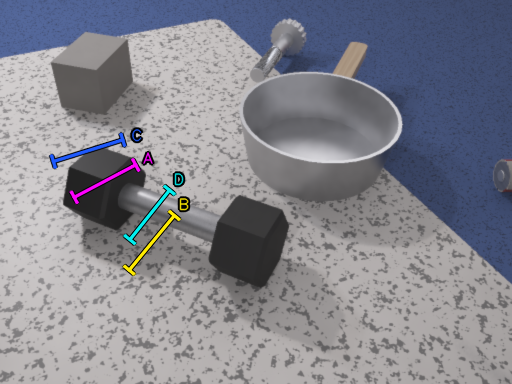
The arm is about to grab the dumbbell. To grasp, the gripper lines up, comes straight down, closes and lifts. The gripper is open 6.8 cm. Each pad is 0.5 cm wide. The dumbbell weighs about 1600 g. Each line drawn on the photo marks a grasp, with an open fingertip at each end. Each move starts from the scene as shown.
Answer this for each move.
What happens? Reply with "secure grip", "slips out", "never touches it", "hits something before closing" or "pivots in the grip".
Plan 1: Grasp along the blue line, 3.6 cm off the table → never touches it
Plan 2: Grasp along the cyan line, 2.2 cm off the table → pivots in the grip
